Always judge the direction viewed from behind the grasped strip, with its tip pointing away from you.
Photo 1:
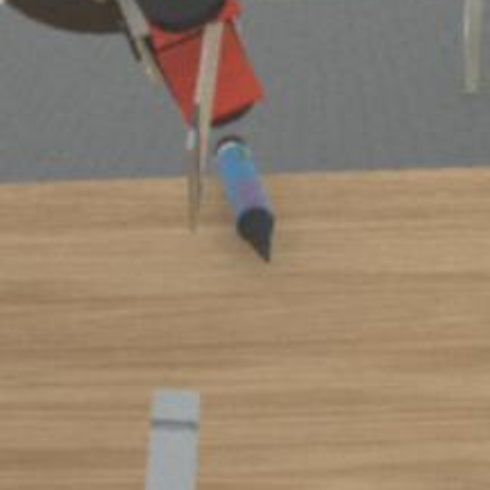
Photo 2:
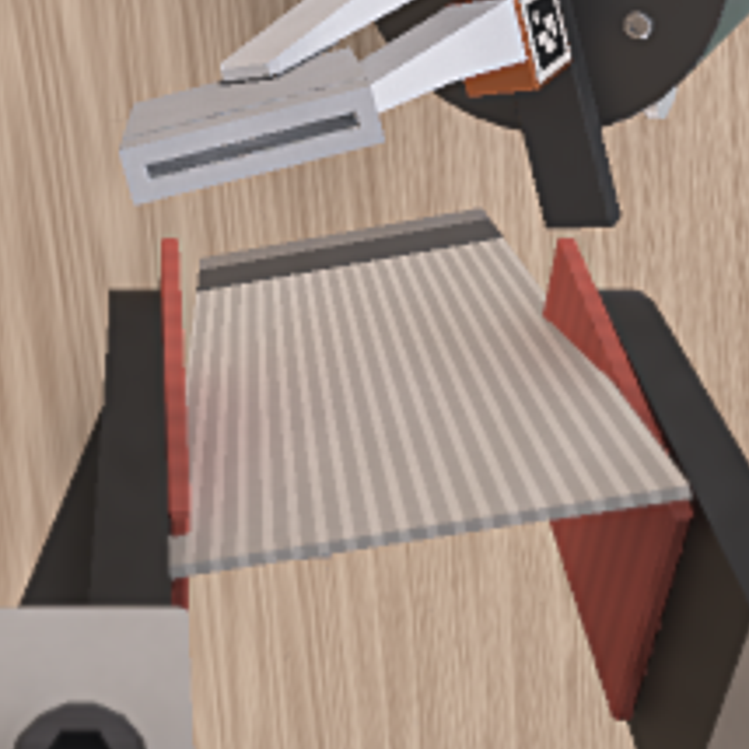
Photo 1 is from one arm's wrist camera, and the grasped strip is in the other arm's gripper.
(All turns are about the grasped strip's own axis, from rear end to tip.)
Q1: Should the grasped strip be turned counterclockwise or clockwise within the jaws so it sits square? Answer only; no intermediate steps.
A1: Clockwise

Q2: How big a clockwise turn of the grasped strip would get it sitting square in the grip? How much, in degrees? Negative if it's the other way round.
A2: 12
